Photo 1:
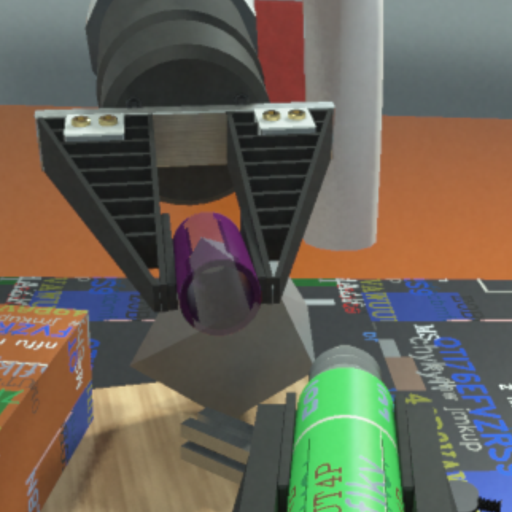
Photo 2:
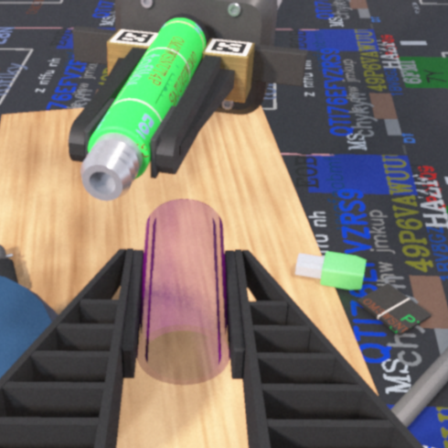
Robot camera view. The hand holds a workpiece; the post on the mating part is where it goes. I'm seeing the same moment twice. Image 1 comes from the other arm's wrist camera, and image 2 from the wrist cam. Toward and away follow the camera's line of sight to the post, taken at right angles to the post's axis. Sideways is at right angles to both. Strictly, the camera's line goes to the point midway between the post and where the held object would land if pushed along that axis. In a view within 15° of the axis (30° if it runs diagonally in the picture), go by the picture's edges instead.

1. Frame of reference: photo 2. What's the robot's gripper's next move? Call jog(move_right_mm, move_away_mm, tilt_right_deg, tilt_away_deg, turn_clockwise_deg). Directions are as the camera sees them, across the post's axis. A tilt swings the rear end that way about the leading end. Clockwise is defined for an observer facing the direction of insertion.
jog(-23.6, 15.7, -13, 2, 0)
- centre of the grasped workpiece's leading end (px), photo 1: [220, 298]
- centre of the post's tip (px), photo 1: [345, 370]
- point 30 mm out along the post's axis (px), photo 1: [345, 308]
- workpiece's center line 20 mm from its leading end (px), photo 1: [213, 269]
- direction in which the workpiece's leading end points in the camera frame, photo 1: [0.20, 0.32, -0.92]
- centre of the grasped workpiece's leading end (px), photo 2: [184, 229]
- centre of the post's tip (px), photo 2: [102, 183]
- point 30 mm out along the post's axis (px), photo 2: [64, 250]
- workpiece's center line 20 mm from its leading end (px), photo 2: [183, 288]
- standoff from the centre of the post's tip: 22.3 mm
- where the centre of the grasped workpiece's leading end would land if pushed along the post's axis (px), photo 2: [203, 178]
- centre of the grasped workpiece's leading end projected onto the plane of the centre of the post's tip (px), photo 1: [206, 344]
